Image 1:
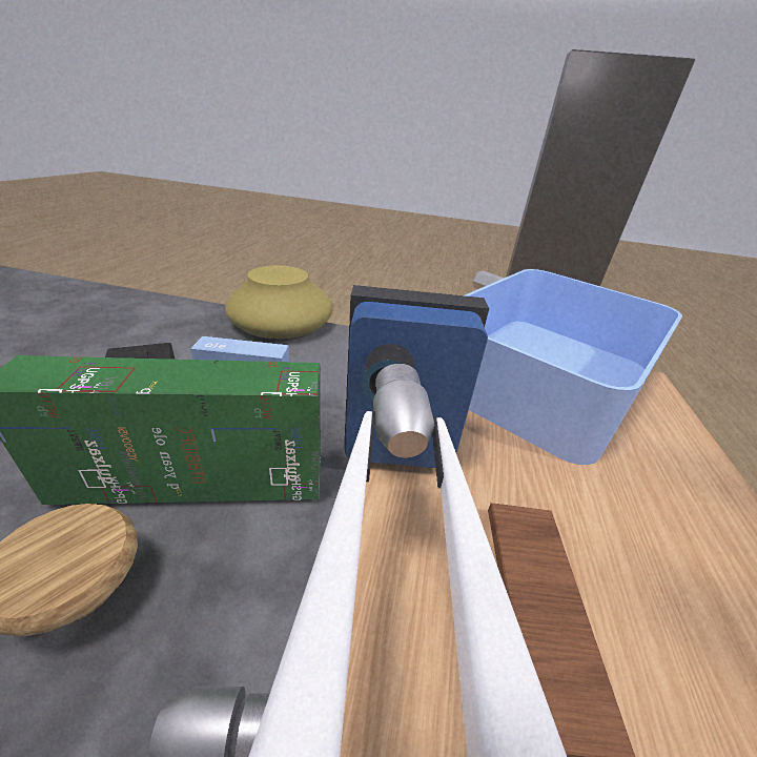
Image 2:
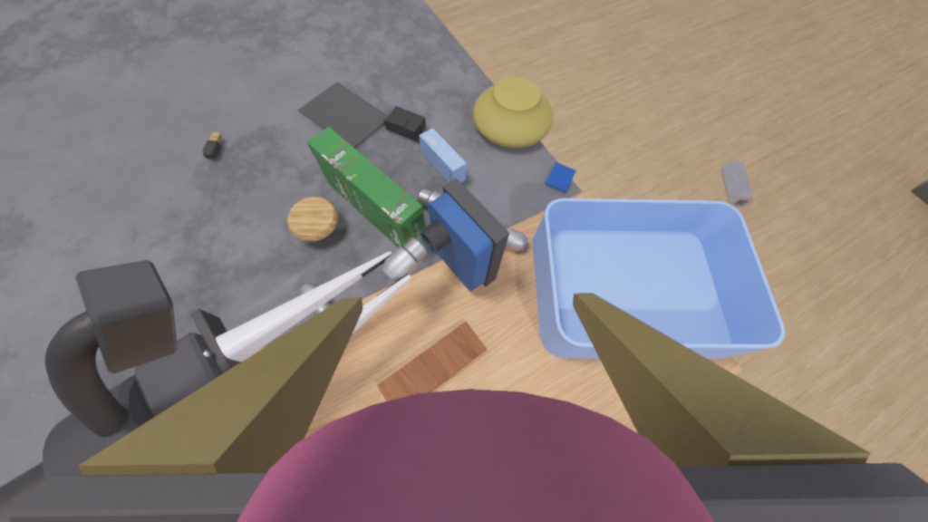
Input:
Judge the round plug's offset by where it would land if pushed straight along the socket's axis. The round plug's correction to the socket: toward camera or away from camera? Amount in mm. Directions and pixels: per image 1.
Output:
Away from camera, 7.7 mm.

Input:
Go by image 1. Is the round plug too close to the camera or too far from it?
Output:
Too close

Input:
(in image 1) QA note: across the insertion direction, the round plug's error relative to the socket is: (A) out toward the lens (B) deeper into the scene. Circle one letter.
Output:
A

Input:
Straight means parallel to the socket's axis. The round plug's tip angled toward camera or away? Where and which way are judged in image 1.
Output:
toward

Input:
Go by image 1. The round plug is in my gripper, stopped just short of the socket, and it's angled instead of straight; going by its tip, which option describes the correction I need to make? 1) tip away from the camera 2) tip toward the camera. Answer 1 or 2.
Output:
1

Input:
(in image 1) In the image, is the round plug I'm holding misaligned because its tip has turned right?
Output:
No

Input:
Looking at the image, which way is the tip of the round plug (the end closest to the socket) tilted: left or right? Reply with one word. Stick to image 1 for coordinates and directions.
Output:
left

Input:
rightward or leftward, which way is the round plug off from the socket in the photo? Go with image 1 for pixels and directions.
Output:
rightward
